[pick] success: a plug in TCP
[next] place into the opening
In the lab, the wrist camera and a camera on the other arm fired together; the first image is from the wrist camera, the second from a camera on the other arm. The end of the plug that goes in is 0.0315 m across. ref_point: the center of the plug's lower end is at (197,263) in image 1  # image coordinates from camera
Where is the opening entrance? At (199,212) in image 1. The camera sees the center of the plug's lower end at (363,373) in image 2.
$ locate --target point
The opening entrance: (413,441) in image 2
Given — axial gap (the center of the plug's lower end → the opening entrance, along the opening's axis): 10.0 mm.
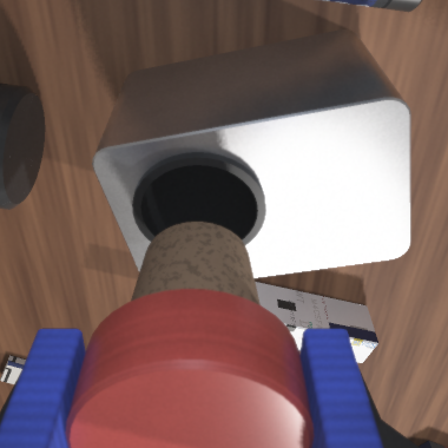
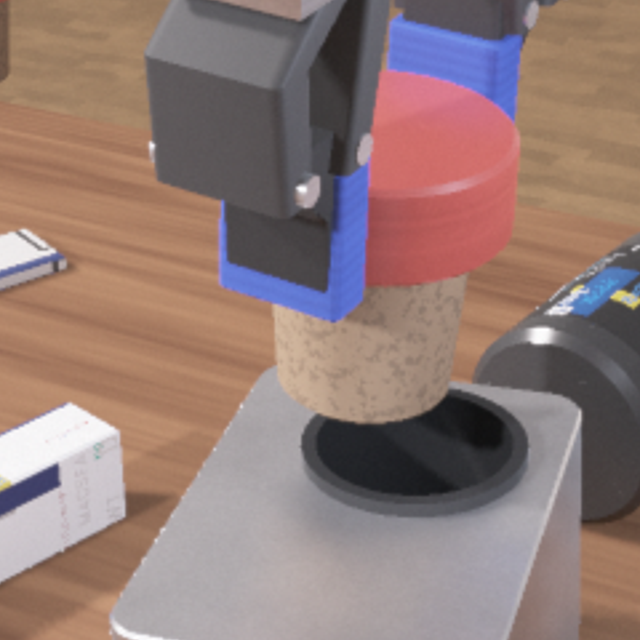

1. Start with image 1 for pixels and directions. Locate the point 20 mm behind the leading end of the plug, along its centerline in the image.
(194,328)
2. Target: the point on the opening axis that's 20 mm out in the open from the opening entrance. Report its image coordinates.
(195,270)
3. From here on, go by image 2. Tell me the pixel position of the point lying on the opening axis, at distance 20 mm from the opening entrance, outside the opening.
(411,331)
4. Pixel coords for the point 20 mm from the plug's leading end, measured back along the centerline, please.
(369,266)
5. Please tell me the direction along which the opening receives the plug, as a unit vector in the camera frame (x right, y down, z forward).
[0.05, 0.94, 0.34]
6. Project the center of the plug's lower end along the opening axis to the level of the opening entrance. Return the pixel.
(364,427)
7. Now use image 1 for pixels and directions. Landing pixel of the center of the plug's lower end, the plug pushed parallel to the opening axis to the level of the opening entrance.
(198,236)
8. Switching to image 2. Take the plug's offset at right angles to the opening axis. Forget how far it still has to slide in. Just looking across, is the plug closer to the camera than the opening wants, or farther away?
farther away
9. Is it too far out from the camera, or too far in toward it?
Too far out from the camera, 4.5 mm.
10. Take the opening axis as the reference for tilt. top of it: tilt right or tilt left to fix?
left
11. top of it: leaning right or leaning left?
right
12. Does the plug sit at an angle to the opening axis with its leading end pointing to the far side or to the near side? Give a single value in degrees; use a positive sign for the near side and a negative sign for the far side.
-3
